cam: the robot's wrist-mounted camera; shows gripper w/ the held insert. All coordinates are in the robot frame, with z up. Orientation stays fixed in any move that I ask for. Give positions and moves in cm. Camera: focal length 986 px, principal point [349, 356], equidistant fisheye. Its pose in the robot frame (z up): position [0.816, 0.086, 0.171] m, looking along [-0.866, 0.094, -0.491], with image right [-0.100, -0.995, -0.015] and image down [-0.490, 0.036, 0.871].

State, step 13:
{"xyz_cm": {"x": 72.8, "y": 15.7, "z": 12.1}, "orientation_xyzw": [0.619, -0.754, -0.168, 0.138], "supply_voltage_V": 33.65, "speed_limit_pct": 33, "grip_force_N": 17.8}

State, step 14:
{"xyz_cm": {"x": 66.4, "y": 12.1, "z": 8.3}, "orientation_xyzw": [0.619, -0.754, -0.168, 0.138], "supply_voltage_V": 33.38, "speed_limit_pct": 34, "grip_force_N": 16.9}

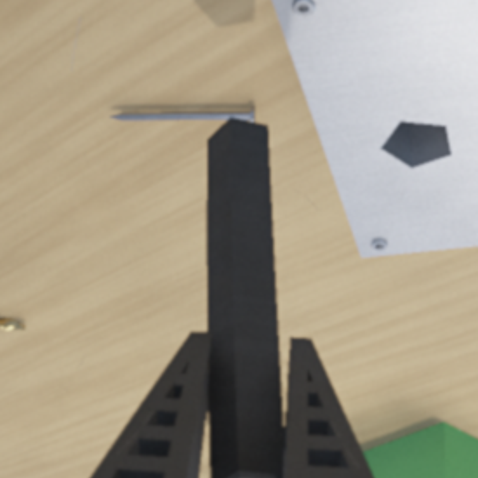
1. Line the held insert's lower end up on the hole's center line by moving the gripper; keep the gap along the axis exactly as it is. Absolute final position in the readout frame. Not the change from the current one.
{"x": 65.6, "y": 8.4, "z": 8.3}

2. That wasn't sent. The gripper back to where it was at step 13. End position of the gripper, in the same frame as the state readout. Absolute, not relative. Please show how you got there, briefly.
Now at {"x": 66.4, "y": 12.1, "z": 8.3}
Move by {"x": 6.4, "y": 3.6, "z": 3.8}
x: 66.4 + 6.4 = 72.8
y: 12.1 + 3.6 = 15.7
z: 8.3 + 3.8 = 12.1
So: {"x": 72.8, "y": 15.7, "z": 12.1}

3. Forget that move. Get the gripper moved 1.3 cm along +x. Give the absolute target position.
{"x": 67.7, "y": 12.1, "z": 8.3}
